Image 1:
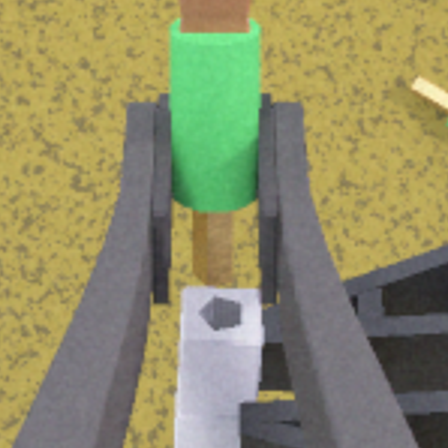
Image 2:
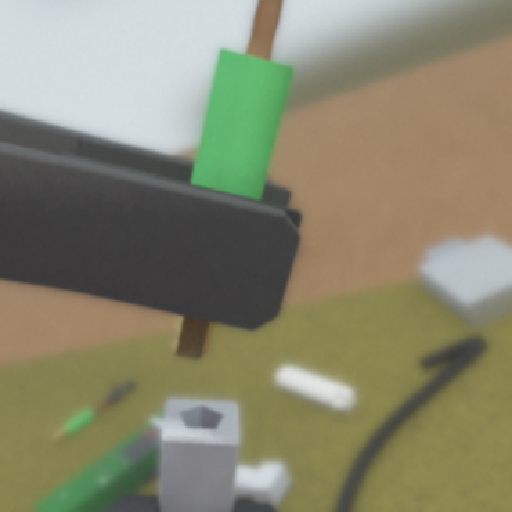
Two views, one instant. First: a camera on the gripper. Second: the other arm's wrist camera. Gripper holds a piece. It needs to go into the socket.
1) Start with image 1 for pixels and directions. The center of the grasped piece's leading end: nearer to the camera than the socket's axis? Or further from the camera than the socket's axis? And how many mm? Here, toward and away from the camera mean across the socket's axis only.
1.9 mm nearer
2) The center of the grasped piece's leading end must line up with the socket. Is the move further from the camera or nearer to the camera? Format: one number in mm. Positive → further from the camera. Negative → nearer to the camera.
1.9
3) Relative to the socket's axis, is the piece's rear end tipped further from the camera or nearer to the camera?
Further
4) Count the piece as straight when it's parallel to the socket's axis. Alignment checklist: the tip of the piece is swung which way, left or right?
right
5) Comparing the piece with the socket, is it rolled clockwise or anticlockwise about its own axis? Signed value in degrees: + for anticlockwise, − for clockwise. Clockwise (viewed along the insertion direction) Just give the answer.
-1
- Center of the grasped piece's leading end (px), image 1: (214, 275)
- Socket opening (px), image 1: (222, 313)
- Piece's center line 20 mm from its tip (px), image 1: (214, 109)
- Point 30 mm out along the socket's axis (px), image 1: (238, 96)
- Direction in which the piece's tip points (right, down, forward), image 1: [0.00, 0.91, 0.40]
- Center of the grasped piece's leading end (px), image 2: (188, 351)
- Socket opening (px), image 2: (201, 417)
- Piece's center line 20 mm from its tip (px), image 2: (232, 160)
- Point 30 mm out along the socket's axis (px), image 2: (220, 131)
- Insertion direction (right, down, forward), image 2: [-0.08, 0.88, 0.47]
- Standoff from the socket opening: 7.4 mm
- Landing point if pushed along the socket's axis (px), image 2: (185, 411)
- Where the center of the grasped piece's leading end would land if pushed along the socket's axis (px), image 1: (211, 325)
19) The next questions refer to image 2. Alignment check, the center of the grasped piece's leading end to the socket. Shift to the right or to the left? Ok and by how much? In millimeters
1.8 mm right
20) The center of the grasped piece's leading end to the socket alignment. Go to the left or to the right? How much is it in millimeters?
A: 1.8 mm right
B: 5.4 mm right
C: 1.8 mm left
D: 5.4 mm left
A
